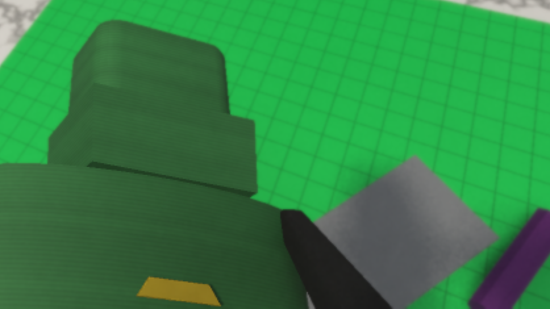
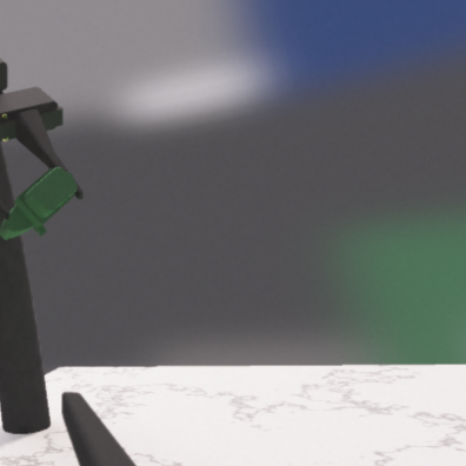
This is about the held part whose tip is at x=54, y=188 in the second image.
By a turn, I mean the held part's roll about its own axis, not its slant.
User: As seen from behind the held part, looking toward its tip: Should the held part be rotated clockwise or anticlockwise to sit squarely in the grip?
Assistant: anticlockwise
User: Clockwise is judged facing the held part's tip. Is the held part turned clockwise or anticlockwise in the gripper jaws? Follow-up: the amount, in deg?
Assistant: 24° anticlockwise
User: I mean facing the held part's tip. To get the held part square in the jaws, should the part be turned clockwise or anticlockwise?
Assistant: clockwise
